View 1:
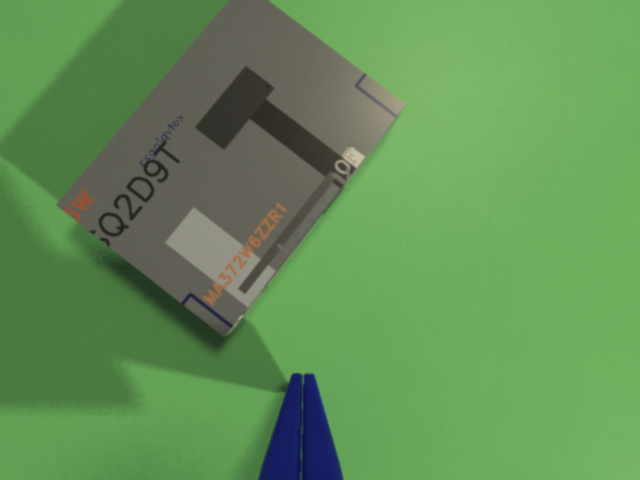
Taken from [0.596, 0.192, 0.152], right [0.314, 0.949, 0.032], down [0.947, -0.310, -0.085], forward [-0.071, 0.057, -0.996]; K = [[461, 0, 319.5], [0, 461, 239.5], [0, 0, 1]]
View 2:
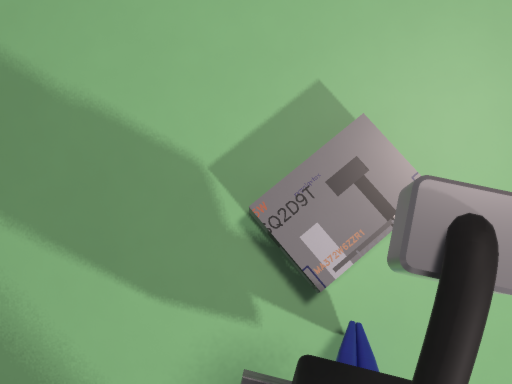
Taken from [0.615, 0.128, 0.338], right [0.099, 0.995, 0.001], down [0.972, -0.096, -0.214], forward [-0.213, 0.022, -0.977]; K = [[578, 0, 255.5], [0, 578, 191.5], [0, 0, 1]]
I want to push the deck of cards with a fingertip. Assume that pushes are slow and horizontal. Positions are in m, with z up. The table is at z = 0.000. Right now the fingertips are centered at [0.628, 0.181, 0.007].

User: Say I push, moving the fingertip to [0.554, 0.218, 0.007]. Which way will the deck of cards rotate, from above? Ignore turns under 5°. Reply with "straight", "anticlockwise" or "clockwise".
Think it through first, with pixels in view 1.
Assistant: The push goes from [302, 389] to [341, 128].
In view 1, it goes mostly up.
The center of mass is at [238, 161].
The push's line passes right of the center of mass.
Pushing up, right of the center of mass, turns it counterclockwise.
Answer: anticlockwise

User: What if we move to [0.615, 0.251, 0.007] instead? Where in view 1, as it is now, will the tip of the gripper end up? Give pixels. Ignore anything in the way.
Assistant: [501, 276]

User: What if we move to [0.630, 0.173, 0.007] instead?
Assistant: [279, 407]

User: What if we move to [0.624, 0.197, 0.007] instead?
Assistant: [347, 360]

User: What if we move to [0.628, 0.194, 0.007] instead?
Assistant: [342, 376]

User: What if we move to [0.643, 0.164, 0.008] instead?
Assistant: [264, 458]
